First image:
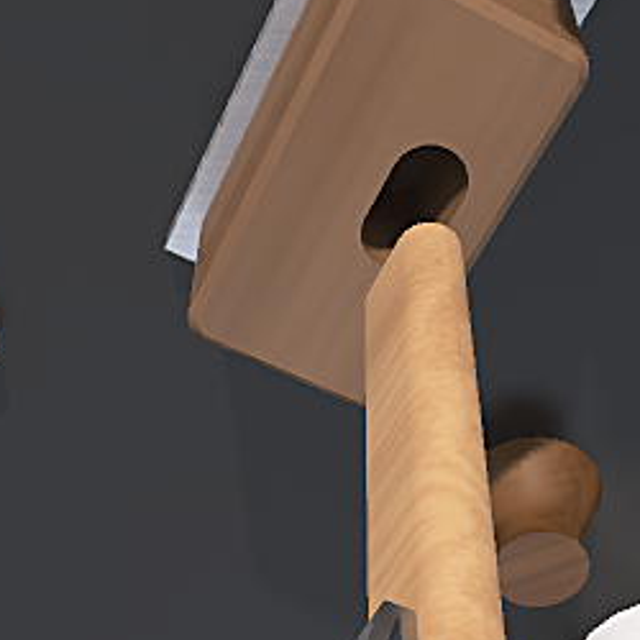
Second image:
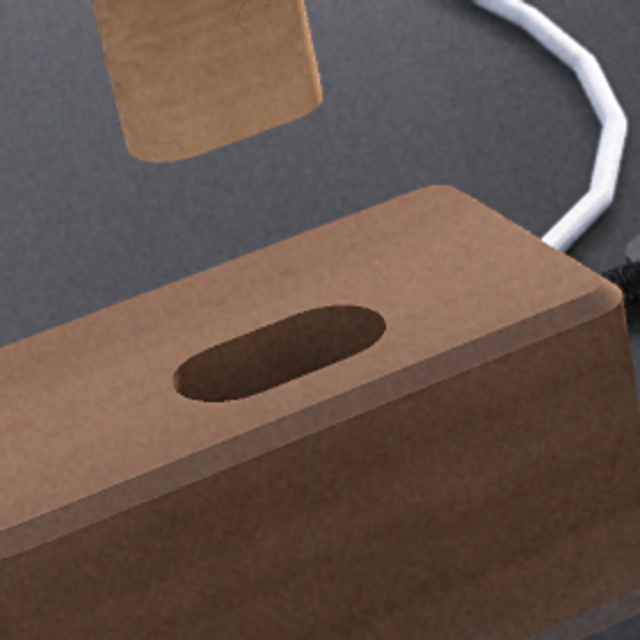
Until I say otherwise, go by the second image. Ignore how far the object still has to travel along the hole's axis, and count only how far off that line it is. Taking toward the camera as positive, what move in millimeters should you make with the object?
0.9 mm
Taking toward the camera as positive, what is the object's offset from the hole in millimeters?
-0.9 mm
